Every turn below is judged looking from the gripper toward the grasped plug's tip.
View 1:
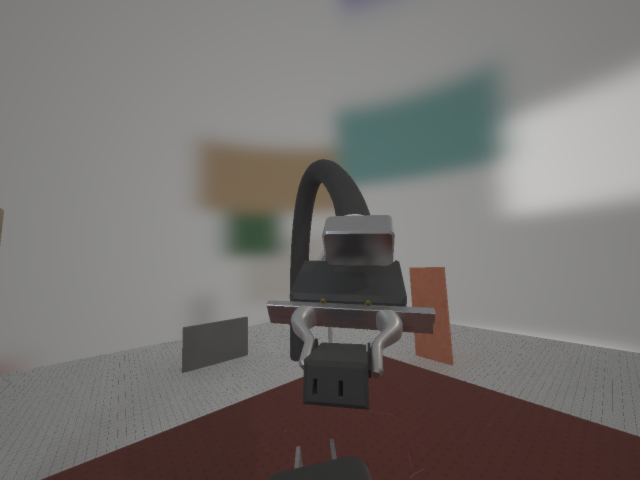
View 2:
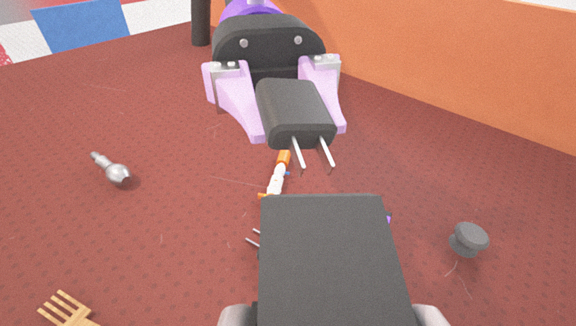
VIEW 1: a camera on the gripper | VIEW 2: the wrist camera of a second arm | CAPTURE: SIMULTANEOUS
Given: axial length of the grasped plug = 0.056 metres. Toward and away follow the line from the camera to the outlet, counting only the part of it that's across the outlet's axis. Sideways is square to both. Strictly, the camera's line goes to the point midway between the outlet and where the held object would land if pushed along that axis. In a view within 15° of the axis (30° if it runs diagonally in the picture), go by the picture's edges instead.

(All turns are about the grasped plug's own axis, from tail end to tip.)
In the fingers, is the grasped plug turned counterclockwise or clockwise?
Counterclockwise

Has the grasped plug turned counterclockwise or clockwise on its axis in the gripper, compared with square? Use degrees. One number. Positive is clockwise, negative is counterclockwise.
-10
